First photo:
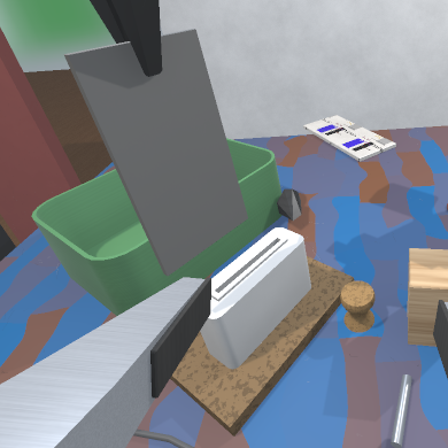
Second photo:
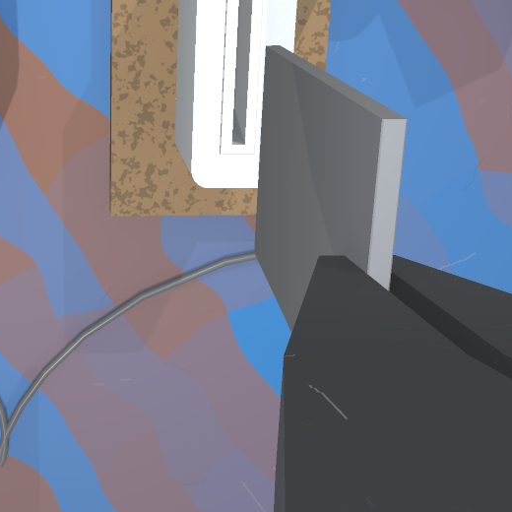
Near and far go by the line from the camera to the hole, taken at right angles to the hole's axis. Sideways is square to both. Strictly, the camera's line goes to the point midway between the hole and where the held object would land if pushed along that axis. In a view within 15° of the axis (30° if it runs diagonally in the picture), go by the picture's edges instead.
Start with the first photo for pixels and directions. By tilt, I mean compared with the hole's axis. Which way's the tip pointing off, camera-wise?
Toward the camera.

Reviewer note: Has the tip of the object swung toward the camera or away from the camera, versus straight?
The tip has swung 2° toward the camera.

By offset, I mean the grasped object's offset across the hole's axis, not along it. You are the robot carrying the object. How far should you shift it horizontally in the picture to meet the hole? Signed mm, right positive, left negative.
+16.7 mm

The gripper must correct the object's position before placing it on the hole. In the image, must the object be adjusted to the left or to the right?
To the right

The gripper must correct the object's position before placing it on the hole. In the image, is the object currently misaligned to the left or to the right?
To the left

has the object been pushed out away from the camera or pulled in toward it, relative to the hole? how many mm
pulled in toward the camera, 11.1 mm

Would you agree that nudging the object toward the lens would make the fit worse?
Yes

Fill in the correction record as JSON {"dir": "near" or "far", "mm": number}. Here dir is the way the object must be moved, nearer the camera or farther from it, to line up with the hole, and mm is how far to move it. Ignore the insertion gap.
{"dir": "far", "mm": 11.1}
